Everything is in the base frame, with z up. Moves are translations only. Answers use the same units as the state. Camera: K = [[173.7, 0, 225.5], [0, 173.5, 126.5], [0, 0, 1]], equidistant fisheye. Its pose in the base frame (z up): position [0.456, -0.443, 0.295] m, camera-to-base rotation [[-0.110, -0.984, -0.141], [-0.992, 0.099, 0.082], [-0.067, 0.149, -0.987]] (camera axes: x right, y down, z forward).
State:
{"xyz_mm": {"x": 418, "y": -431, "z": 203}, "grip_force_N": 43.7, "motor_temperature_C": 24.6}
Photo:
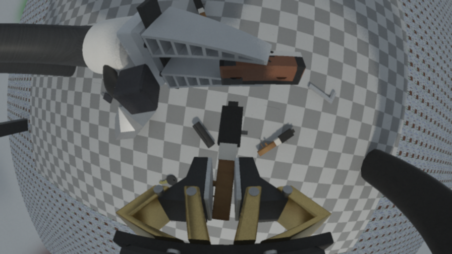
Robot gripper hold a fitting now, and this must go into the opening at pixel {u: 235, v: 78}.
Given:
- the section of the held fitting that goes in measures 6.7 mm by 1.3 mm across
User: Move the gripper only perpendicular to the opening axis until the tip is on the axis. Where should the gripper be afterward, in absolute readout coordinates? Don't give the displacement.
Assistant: {"x": 423, "y": -434, "z": 212}
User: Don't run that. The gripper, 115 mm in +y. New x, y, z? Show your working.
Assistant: Now at {"x": 418, "y": -431, "z": 203}
Move by {"x": 0, "y": 115, "z": 0}
x: 418 + 0 = 418
y: -431 + 115 = -316
z: 203 + 0 = 203
Answer: {"x": 418, "y": -316, "z": 203}
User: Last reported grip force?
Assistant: 43.7 N
